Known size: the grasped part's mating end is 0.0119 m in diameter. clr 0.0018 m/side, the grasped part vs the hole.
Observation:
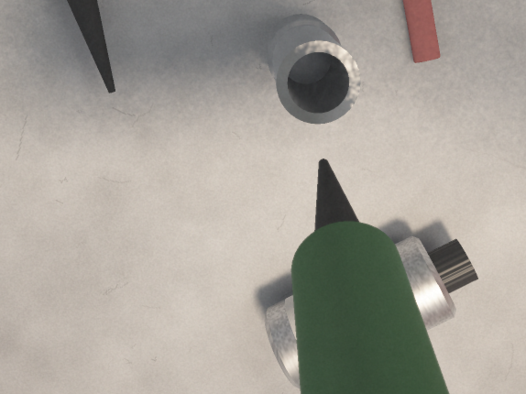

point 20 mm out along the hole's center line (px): (326, 98)

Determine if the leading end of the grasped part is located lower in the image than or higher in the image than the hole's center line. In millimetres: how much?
lower, 18.0 mm

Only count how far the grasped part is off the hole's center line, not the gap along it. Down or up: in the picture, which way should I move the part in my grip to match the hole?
up
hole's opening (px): (318, 82)

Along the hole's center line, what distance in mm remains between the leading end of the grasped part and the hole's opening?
Unclear from nearly end-on: probably 3 to 21 mm. A side view would settle it.
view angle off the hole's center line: 11 deg
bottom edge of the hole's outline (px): (318, 113)
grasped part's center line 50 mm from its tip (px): (349, 286)
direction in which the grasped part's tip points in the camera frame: [-0.03, -0.34, 0.94]

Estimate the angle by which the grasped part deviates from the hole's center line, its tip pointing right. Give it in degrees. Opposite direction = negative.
0
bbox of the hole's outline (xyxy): [287, 52, 349, 113]
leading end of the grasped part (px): (323, 163)

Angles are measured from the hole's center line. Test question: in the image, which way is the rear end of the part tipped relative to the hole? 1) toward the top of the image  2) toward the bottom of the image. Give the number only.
2

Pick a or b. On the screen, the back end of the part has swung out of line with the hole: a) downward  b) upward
a
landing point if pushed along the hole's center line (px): (319, 152)
